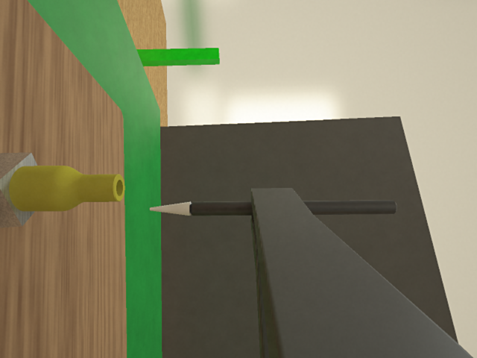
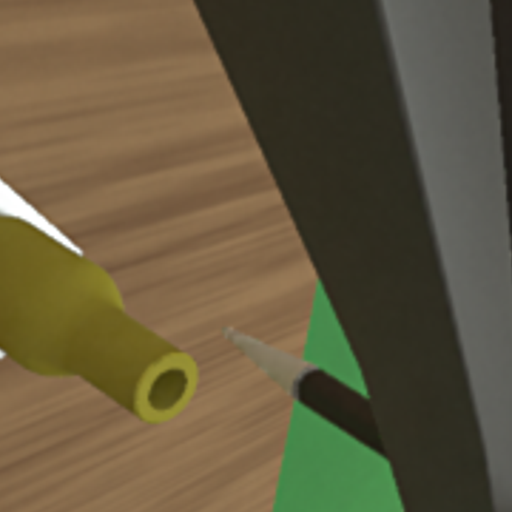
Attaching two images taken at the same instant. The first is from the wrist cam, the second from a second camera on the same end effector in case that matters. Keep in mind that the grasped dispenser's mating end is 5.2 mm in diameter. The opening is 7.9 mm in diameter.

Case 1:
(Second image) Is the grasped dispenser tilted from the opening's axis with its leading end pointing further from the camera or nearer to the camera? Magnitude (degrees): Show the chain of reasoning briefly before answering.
Leading end at (224,330)
20 mm back along its center line: (333,400)
If it were straight, that would be at (333,400)
The difference has a component of 0.0 px further from the camera
At about 4.18 px/mm, that's 0.0 / 4.18 = 0.0 mm
Its rear end leans asin(0.0 / 20) = 0° that way
Answer: 0°
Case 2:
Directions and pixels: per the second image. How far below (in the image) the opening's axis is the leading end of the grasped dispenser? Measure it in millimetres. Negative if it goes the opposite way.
-11.9
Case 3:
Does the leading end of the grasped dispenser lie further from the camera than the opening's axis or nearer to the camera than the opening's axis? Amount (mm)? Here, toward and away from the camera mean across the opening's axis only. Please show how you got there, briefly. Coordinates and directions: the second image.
The second image: leading end at (224,330), opening at (168,389)
The first image: leading end at (150,209), opening at (119,187)
Let g be the gap along the axis, d the offset away from the second image's camera, and s the offset downward in the second image
s ≈ -11.9 mm
In the second image it looks 1.3 mm out along the axis: 0.78 g + 0.62 d + 0.02 s = 1.3
In the first image it looks 8.1 mm across the axis (down is positive): -0.66 d + 0.75 s = 8.1
Solving: g = 22.5 mm, d = -25.8 mm
Answer: 25.8 mm nearer
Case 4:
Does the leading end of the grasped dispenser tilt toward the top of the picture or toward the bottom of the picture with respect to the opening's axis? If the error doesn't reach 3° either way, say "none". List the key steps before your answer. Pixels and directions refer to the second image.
Leading end at (224,330)
20 mm back along its center line: (333,400)
If it were straight, that would be at (333,400)
The difference has a component of 0.0 px toward the bottom of the picture
At about 7.75 px/mm, that's 0.0 / 7.75 = 0.0 mm
Its rear end leans asin(0.0 / 20) = 0° that way
Answer: none
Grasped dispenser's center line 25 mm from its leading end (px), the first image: (216,208)
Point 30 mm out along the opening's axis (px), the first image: (183,187)
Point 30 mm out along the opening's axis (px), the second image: (301,480)
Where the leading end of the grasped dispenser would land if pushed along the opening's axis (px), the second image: (111,257)
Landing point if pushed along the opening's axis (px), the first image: (90,209)
